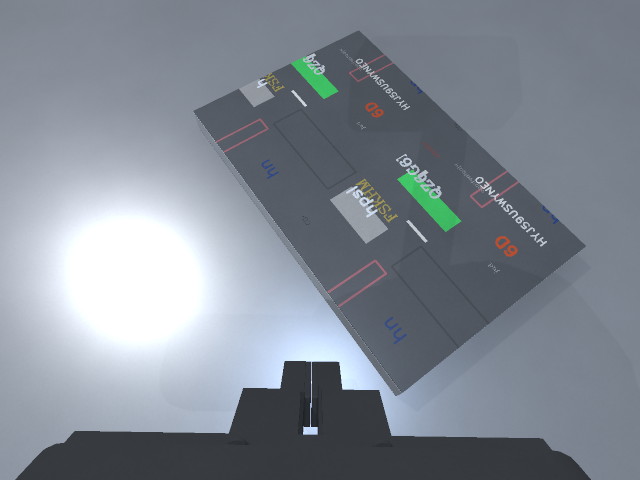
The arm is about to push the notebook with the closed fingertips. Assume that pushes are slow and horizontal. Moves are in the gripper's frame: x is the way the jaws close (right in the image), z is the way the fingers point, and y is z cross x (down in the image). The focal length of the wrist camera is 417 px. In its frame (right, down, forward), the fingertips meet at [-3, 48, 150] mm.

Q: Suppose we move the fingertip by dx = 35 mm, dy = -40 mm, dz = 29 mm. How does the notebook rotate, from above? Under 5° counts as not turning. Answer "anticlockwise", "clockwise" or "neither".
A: anticlockwise

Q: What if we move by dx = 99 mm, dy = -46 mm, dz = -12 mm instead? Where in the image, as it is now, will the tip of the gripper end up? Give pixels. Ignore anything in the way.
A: [631, 263]

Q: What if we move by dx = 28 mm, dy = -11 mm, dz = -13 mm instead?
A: [399, 366]

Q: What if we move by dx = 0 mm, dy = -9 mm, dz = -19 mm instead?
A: [311, 379]
